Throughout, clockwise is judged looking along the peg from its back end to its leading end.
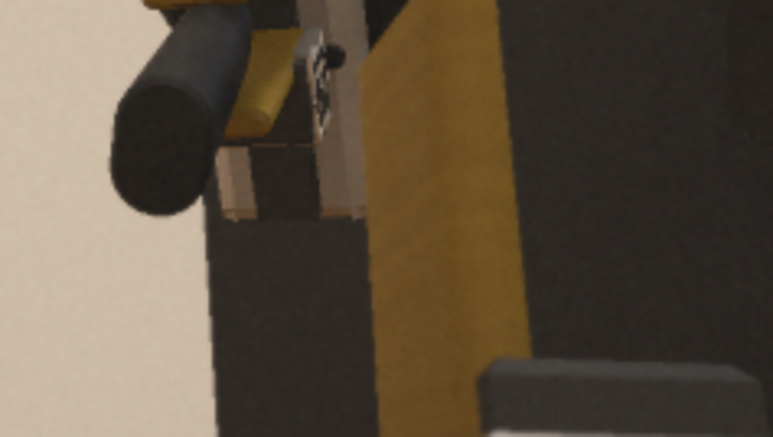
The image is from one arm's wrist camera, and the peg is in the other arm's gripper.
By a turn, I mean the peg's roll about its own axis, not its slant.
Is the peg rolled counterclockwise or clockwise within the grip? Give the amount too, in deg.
Counterclockwise, 14°

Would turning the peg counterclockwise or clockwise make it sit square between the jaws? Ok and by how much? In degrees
Clockwise, 14°
